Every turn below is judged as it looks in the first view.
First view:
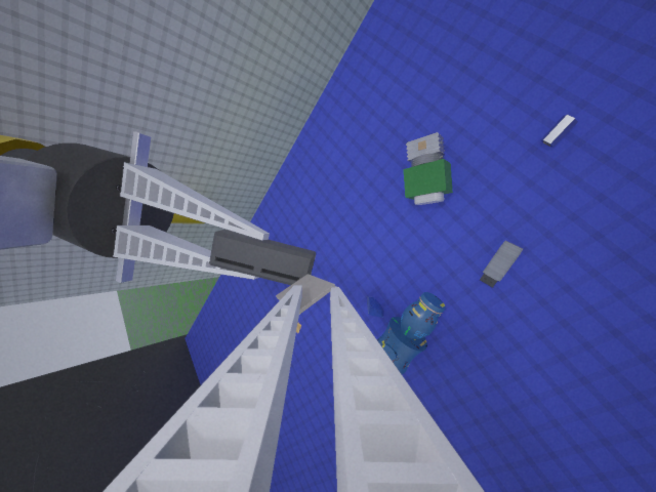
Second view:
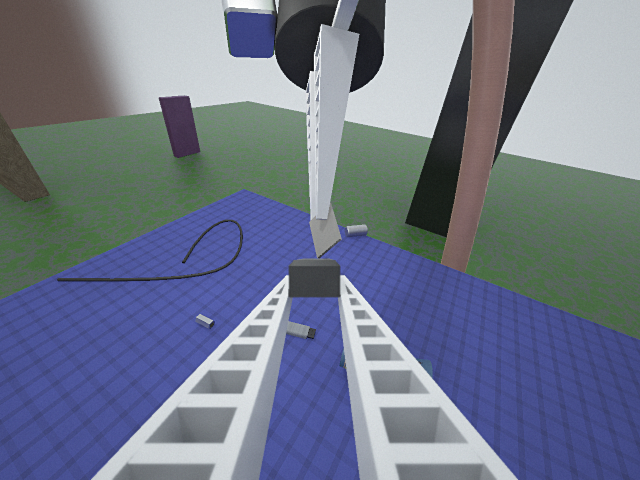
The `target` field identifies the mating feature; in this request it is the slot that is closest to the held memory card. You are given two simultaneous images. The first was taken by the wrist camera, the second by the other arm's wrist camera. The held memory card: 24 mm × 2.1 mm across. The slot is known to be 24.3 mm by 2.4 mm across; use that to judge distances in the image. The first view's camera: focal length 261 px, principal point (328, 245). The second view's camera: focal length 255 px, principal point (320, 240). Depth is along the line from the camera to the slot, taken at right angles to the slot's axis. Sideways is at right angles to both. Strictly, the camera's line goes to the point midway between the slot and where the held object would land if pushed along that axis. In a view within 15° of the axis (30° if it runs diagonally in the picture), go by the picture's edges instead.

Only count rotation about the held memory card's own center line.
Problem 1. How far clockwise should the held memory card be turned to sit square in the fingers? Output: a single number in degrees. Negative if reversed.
29.4
